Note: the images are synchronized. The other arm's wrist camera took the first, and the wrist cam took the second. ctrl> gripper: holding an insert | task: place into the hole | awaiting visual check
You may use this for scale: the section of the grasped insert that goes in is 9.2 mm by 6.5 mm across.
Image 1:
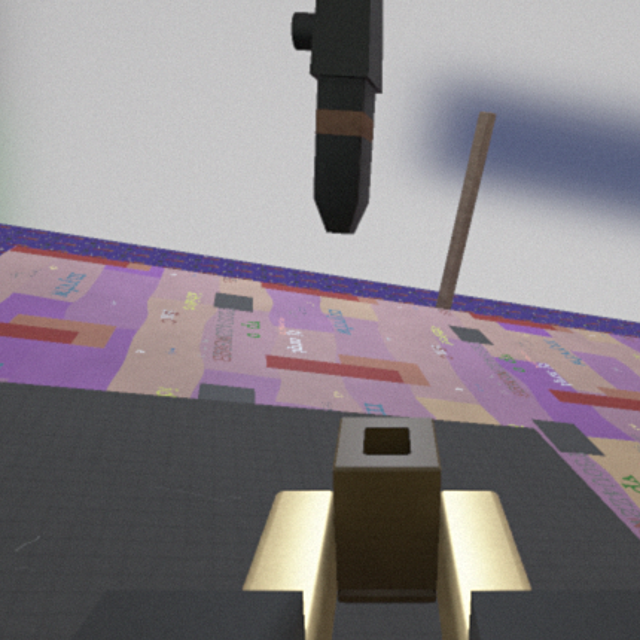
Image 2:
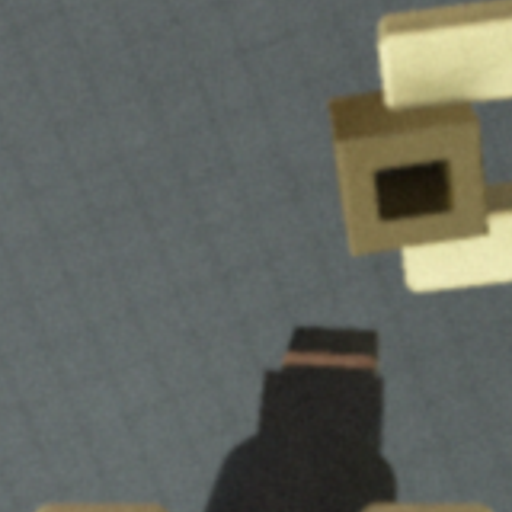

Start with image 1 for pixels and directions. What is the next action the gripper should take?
Swing the insert's rear end 4° left and 7° closer to the camera, pivoting on its leading end. Twist it 9° counterclockwise, as seen from its rear end. Shift the insert 6.3 mm right and 12.2 mm closer to the camera. Then push it straight in.
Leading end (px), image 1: (340, 233)
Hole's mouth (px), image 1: (386, 440)
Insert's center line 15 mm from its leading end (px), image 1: (346, 120)
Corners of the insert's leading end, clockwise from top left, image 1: (325, 232), (333, 232), (354, 234), (348, 234)
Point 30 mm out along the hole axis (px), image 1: (386, 229)
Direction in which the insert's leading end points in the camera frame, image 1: [-0.07, 0.94, 0.32]
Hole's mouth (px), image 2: (414, 190)
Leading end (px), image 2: (338, 342)
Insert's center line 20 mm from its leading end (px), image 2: (323, 412)
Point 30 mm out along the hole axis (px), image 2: (444, 276)
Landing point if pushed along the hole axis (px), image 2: (326, 255)
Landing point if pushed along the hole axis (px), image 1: (345, 409)
